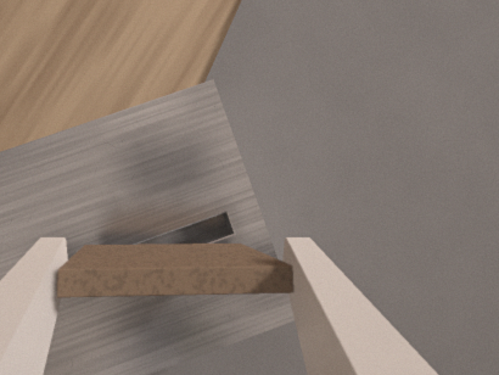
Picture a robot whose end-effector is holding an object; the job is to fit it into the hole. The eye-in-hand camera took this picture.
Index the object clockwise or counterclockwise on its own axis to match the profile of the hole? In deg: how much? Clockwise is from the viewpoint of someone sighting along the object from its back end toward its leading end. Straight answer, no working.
19 degrees counterclockwise
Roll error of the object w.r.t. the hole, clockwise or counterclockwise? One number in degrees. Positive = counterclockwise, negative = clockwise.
-19
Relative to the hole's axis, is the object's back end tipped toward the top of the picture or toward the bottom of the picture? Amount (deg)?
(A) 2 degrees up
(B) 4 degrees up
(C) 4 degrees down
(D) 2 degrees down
B
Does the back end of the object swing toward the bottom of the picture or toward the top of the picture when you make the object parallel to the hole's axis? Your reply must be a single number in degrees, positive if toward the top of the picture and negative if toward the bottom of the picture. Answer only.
-4
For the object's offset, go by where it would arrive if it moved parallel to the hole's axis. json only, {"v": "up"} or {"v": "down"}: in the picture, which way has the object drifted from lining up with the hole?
{"v": "up"}
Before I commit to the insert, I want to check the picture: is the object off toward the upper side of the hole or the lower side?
It's off toward the upper side in the picture.
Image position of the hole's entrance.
(160, 248)
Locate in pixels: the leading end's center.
(163, 253)
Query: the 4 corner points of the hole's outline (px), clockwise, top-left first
(84, 262), (226, 212), (234, 233), (91, 284)
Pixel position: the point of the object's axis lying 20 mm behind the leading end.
(168, 262)
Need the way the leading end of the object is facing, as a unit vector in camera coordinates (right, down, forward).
[-0.08, 0.18, 0.98]
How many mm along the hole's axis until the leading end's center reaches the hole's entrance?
Can't tell exactly from nearly end-on: roughly 0 to 16 mm. A look from the side would settle it.
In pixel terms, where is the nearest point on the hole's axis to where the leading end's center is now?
(159, 255)
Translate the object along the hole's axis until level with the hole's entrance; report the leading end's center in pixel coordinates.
(163, 246)
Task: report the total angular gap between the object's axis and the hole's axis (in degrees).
5
